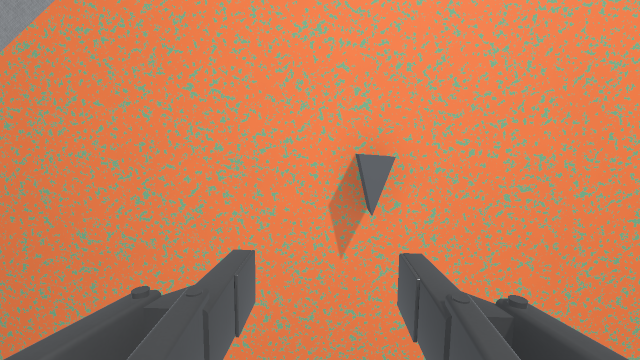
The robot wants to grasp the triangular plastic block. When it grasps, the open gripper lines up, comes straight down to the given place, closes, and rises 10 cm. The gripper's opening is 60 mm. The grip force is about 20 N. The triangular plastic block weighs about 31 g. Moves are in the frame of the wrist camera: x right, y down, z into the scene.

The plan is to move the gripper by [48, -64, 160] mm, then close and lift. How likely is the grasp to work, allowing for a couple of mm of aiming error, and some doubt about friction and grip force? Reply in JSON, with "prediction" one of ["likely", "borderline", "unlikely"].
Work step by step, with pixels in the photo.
Open fingertips: [341, 155] and [404, 156]
Their height above the table: 22 mm
Way in: clear.
The fingers overlap it by 14 mm from their tips.
Width at the pads: 33 mm
Once gripped, the pads press on it head-on.
Weight: about 31 g
Center of mass: [372, 174], 15 mm horizontally from the middle of where it's gripped
The pads can hold that.
Answer: {"prediction": "likely"}
